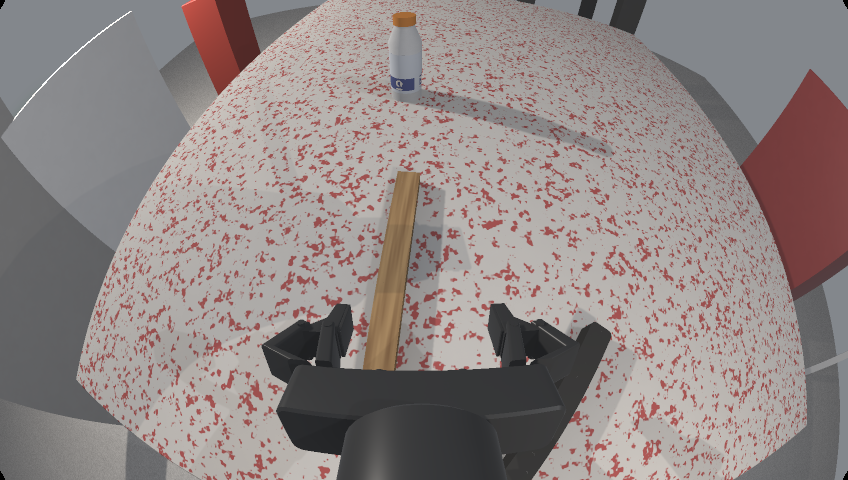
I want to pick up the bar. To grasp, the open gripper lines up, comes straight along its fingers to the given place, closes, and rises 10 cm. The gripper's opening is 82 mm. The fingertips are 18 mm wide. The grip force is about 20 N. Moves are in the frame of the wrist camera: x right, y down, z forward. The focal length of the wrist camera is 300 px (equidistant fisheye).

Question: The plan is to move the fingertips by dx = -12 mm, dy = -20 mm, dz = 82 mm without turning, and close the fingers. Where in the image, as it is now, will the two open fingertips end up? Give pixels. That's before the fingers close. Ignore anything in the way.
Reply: (359, 270) and (455, 270)

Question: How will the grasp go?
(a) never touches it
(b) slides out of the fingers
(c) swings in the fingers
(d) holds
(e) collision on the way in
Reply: d

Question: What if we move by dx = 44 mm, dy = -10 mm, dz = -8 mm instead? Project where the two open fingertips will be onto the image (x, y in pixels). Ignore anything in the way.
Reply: (425, 304) and (561, 299)

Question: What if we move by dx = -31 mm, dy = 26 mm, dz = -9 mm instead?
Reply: (302, 358) and (437, 364)
